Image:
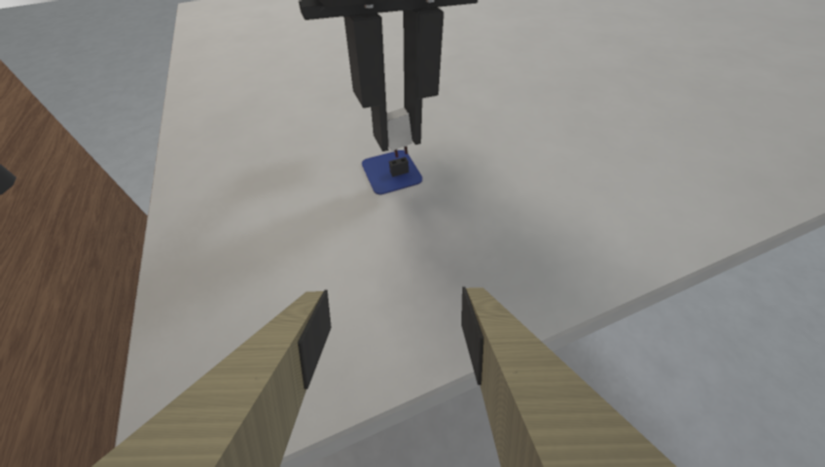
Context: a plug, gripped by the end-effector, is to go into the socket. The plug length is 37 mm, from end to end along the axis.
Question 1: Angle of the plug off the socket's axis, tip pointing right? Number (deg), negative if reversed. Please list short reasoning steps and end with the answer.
Tip at (401, 154)
30 mm back along its center line: (396, 122)
If it were straight, that would be at (399, 120)
The difference has a component of 3.2 px left
At about 1.41 px/mm, that's 3.2 / 1.41 = 2.3 mm
Its rear end leans asin(2.3 / 30) = 4° that way, so its tip points right
Answer: +4
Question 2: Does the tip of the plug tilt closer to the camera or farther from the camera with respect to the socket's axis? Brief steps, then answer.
Tip at (401, 154)
30 mm back along its center line: (396, 122)
If it were straight, that would be at (399, 120)
The difference has a component of 1.9 px closer to the camera
At about 0.78 px/mm, that's 1.9 / 0.78 = 2.4 mm
Its rear end leans asin(2.4 / 30) = 5° that way, so its tip points farther from the camera
Answer: farther
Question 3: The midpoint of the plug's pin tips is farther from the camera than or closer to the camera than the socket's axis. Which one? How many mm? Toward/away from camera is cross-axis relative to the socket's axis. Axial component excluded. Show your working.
Tip at (401, 154), socket at (398, 161)
Gap along the axis ≈ 12.3 mm
Pushed straight in, it lands at (402, 167)
Its miss has a component of 6.5 px closer to the camera
Scale that way ≈ 0.78 px/mm
Offset = 6.5 / 0.78 = 8.3 mm
Answer: closer, 8.3 mm
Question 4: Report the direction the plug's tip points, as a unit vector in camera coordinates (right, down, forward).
[0.10, 0.57, 0.82]
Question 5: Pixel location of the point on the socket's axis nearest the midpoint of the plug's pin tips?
(397, 148)
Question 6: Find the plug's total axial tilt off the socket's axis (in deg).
6°
